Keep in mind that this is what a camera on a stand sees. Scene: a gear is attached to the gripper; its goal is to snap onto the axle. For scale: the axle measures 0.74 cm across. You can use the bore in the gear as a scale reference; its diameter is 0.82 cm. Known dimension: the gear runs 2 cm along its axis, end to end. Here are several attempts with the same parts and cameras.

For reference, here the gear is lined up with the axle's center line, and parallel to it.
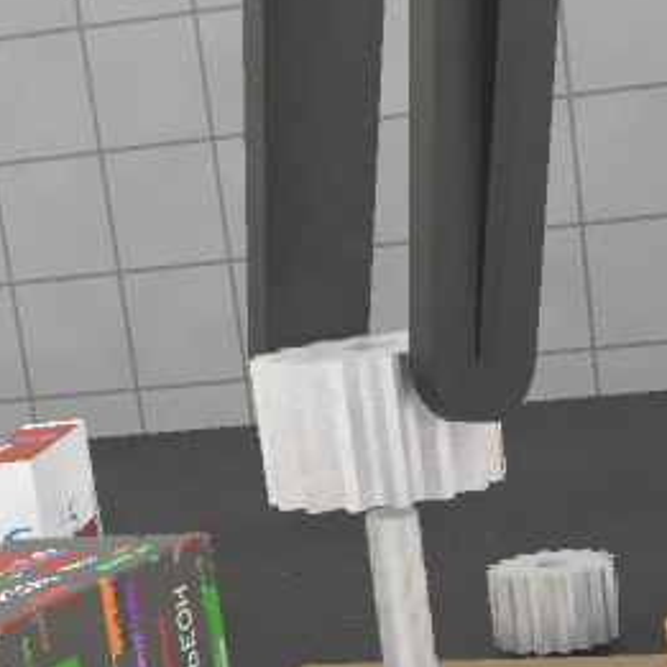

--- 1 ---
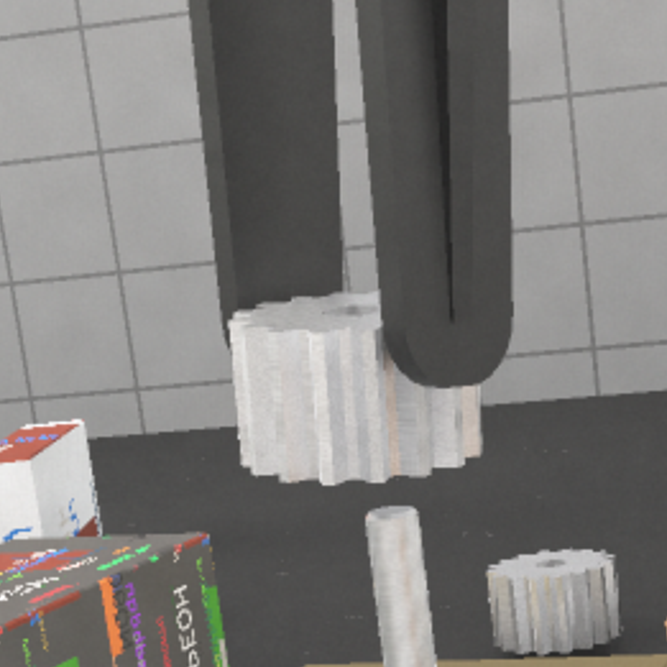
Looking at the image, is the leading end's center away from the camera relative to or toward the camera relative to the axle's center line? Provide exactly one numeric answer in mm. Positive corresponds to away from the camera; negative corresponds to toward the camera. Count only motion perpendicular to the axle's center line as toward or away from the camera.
-2.2

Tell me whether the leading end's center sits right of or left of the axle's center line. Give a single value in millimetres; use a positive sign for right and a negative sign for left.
-2.8

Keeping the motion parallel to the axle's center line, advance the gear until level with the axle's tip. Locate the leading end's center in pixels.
(370, 515)

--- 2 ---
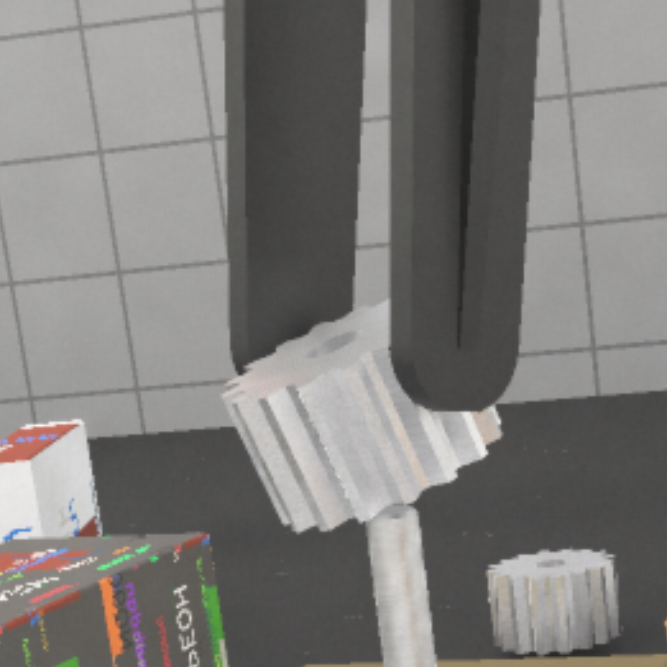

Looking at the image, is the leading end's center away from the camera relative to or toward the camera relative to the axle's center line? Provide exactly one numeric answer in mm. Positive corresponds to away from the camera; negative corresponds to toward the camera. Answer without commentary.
-1.2

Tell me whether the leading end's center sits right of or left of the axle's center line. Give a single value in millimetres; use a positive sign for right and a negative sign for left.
0.8

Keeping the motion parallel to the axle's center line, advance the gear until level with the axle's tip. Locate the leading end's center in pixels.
(396, 511)

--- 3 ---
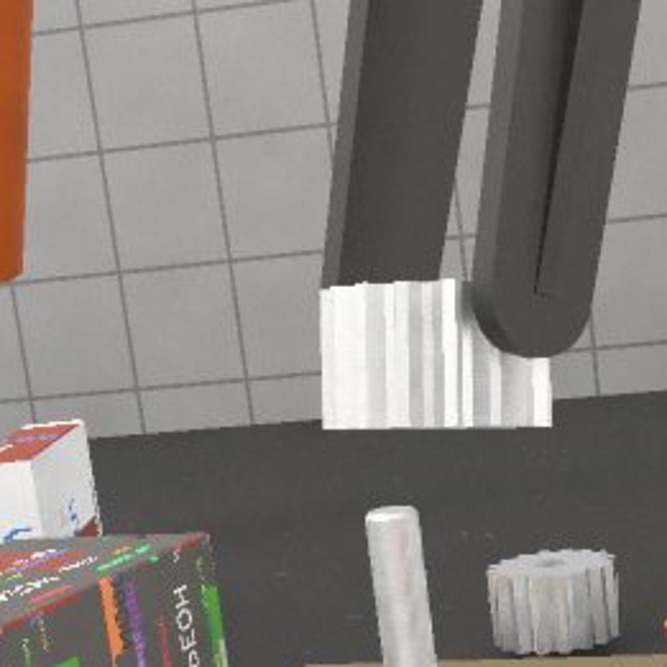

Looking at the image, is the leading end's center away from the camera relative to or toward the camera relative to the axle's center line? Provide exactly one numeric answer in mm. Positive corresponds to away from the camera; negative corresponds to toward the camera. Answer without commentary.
12.8

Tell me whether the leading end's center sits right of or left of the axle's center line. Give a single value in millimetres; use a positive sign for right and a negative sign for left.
8.0

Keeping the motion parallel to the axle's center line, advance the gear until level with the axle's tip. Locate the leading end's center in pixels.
(444, 487)

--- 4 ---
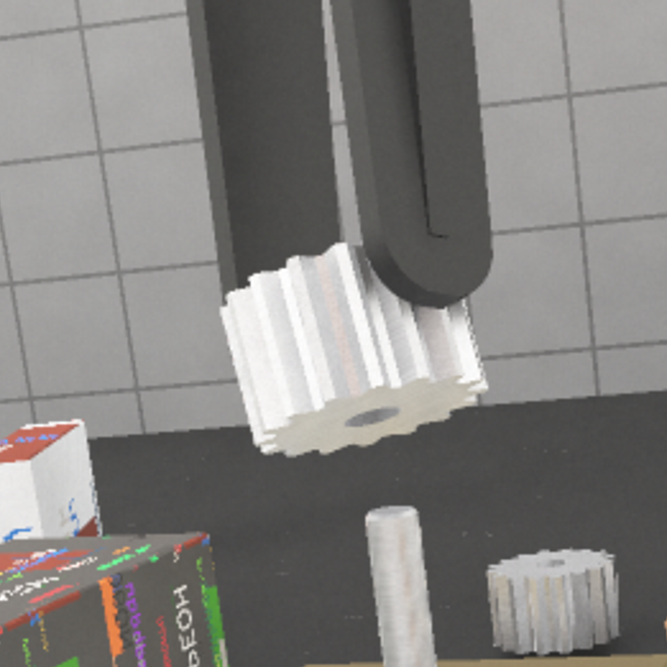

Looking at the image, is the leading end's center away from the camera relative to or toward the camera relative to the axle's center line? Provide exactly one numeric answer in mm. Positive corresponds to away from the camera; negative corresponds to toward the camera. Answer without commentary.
1.2

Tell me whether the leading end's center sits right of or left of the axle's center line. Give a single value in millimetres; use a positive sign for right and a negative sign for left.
-1.0

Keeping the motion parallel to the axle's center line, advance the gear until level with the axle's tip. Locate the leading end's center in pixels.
(383, 509)

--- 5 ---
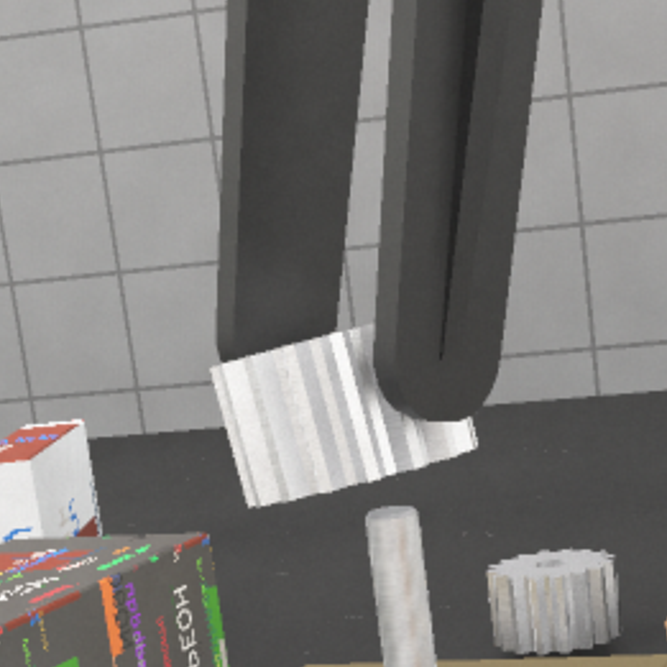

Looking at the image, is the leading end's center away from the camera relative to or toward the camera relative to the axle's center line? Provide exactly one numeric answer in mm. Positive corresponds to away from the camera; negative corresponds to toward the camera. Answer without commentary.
1.4

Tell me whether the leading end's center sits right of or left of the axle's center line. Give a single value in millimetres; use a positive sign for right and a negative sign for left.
-3.2

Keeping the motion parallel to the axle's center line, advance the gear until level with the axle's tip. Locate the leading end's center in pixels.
(367, 511)
